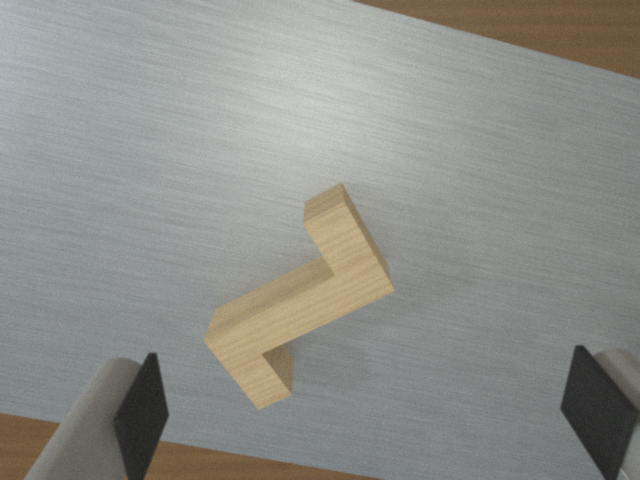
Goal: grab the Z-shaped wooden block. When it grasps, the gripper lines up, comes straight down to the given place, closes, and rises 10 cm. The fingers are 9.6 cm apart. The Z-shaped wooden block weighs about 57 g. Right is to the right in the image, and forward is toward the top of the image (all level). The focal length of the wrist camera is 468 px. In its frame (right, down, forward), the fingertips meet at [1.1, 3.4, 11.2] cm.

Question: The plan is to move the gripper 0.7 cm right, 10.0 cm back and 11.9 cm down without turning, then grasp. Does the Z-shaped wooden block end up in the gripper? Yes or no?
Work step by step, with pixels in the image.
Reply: Open fingertips: [265, 379] and [438, 376]
Their height above the table: 1.5 cm
Way in: a finger hits the Z-shaped wooden block at [263, 406].
Answer: No
